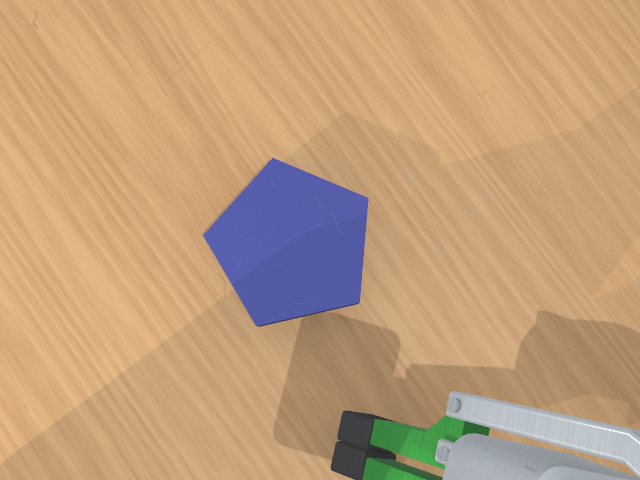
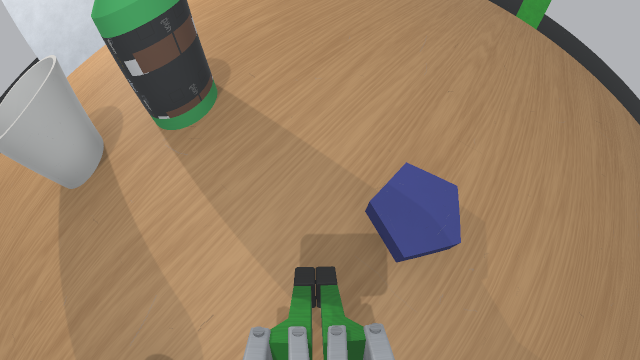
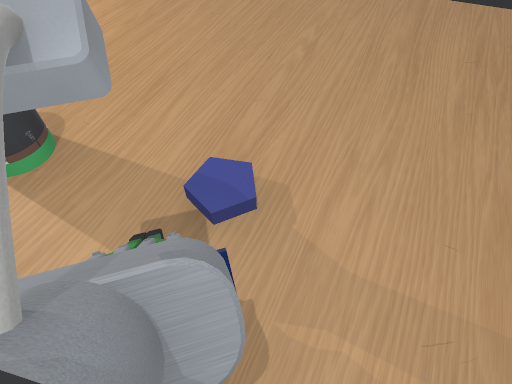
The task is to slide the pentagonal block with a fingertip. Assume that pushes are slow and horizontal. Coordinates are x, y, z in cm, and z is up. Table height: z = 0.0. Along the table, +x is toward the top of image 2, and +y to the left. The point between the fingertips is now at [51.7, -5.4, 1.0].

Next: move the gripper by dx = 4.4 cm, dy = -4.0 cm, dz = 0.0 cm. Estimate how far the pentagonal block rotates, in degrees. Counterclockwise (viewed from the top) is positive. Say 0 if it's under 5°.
-26

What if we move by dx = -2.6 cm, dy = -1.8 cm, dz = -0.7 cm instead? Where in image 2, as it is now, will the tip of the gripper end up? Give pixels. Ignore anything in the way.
[348, 325]

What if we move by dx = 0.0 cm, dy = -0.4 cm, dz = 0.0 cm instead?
[321, 279]

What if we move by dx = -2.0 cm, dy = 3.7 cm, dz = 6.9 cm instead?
[191, 312]
